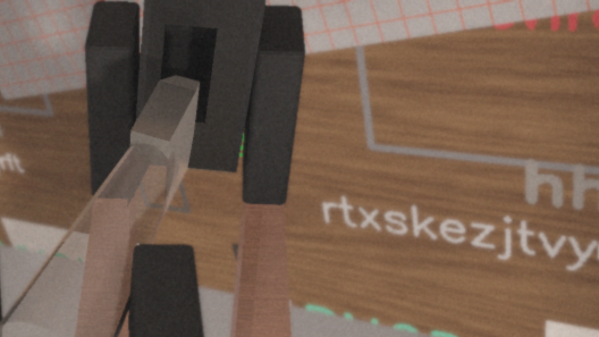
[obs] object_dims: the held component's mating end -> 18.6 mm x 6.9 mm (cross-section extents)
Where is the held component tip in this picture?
(185, 105)

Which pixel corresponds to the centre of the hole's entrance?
(185, 75)

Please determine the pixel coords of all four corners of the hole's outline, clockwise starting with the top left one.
(165, 24), (217, 28), (205, 123), (156, 118)

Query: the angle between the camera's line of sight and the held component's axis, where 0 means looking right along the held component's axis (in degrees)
43°

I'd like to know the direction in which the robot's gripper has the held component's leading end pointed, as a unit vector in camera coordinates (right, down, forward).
[0.37, -0.74, 0.57]

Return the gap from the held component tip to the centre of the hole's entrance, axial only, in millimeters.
5.7 mm

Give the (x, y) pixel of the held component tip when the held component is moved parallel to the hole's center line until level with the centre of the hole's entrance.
(186, 86)

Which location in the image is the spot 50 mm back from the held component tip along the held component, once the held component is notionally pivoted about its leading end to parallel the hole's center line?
(170, 303)

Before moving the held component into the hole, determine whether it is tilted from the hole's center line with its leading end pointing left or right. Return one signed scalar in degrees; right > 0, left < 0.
16

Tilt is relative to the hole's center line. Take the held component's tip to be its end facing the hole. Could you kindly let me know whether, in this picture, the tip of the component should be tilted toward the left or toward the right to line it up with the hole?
The tip should be tilted toward the left.

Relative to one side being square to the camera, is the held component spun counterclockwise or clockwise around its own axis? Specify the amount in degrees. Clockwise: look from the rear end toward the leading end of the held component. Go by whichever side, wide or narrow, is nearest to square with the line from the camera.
counterclockwise, 17°

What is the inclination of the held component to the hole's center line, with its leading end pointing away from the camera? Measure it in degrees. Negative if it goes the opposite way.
-3

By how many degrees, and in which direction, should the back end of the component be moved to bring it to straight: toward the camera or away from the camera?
3°, toward the camera

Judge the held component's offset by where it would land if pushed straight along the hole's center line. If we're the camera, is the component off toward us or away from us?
away from us

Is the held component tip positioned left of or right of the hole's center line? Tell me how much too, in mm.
right, 0.3 mm
